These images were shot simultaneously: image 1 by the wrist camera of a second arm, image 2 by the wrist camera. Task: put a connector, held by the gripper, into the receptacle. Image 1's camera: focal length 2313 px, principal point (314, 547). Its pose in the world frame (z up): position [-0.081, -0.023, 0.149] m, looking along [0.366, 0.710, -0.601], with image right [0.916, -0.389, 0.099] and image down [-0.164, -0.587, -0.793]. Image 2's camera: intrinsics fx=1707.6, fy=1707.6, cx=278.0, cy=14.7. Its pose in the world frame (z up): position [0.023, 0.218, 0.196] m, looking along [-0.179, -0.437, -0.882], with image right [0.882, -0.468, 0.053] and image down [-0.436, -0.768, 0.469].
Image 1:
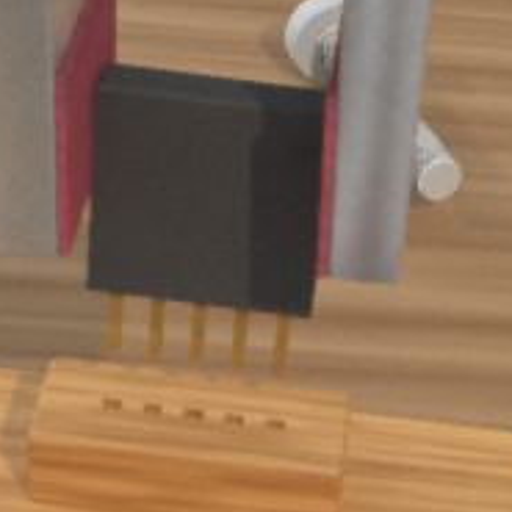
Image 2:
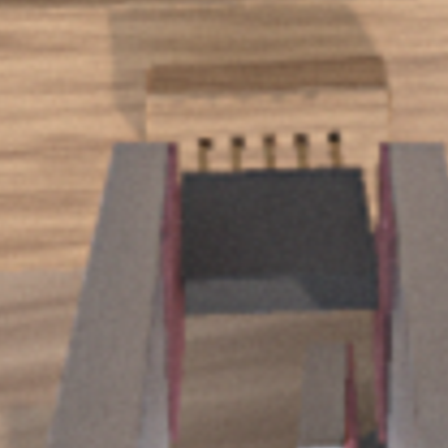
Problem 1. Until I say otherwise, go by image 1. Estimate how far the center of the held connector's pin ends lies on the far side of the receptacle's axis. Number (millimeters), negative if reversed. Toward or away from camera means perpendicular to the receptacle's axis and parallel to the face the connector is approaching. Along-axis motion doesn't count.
1.6

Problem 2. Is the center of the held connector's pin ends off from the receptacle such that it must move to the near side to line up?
Yes

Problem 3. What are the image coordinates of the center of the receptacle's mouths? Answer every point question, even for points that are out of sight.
(194, 412)

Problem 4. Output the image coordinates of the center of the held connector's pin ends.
(195, 363)

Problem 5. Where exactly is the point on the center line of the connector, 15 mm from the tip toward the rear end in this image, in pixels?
(208, 206)

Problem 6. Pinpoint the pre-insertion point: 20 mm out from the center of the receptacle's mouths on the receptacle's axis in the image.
(211, 204)

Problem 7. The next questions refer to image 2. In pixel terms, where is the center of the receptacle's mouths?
(269, 141)

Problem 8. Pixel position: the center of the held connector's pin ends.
(268, 148)

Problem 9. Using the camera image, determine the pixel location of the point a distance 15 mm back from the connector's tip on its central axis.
(275, 230)

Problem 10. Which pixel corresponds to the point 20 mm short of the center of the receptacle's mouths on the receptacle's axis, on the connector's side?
(279, 250)

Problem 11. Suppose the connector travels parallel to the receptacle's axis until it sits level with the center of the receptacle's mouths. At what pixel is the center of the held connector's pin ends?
(266, 129)

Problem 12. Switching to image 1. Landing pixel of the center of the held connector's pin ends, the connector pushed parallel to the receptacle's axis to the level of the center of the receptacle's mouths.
(192, 401)
